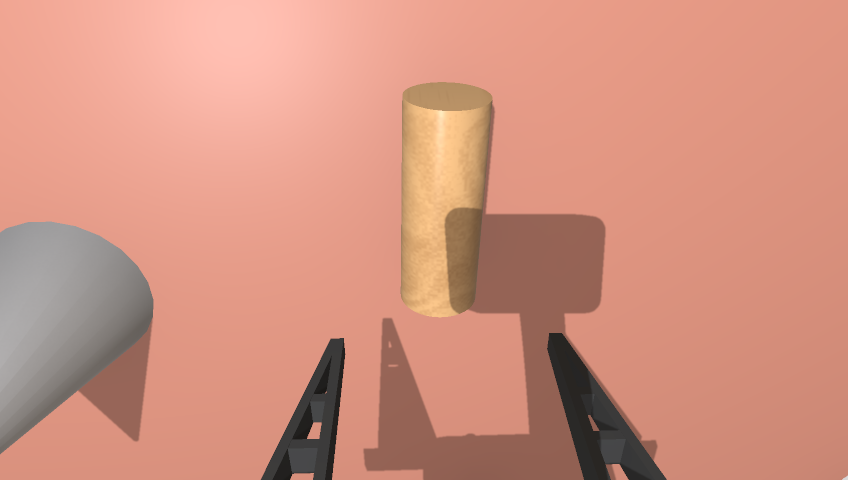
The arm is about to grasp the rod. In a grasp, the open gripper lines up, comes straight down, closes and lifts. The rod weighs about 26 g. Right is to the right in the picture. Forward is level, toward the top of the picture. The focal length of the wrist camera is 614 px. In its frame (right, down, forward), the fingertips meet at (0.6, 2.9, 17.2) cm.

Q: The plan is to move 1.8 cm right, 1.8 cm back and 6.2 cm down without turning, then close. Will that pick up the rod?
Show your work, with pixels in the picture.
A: Open fingertips: (407, 272) and (556, 269)
Their height above the table: 0.2 cm
Way in: a finger hits the rod at (407, 306).
Answer: No.

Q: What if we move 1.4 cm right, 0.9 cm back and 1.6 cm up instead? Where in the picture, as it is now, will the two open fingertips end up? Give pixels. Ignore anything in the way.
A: (393, 413) and (608, 407)

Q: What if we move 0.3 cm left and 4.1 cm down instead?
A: (344, 264) and (513, 261)

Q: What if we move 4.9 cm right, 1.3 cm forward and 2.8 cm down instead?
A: (508, 250) and (691, 246)
